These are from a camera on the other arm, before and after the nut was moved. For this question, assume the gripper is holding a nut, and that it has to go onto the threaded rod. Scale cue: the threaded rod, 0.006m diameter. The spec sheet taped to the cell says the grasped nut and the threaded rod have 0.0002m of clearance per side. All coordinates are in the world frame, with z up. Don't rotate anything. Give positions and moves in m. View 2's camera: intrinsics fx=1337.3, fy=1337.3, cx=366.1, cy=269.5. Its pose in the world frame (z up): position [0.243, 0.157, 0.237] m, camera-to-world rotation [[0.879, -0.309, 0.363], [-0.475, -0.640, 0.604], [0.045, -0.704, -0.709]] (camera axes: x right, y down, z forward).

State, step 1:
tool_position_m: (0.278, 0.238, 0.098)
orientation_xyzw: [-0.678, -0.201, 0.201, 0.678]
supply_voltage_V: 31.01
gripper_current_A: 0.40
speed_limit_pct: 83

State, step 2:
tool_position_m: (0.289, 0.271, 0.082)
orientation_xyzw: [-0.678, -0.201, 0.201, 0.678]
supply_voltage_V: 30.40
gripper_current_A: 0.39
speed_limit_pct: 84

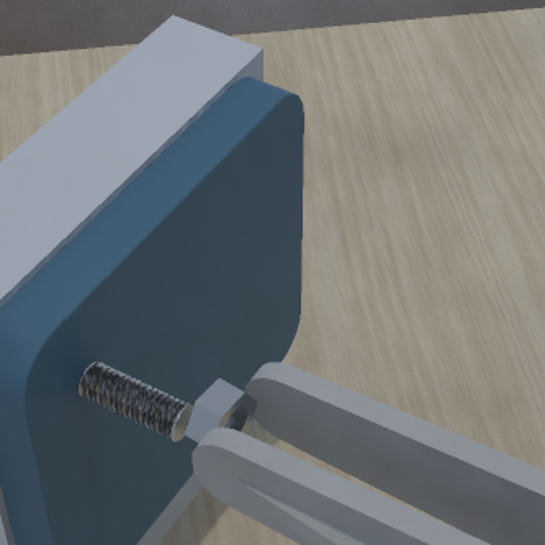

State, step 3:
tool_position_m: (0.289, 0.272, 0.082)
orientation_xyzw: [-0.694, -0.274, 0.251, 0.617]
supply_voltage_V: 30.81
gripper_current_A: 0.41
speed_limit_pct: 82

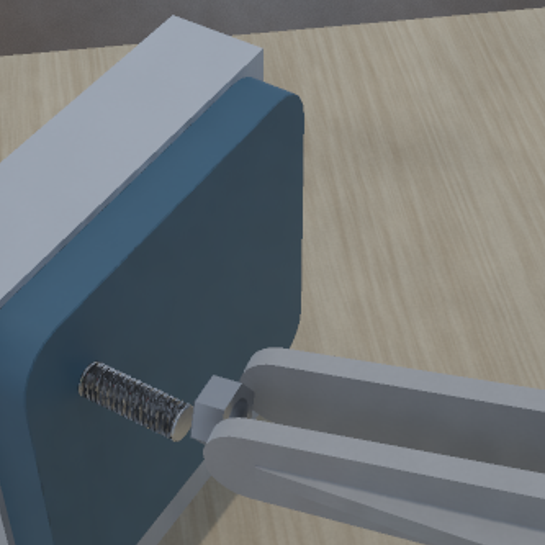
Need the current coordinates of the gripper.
(0.289, 0.272, 0.082)

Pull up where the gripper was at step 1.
(0.278, 0.238, 0.098)

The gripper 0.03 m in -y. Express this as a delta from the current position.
(0.000, -0.030, 0.000)
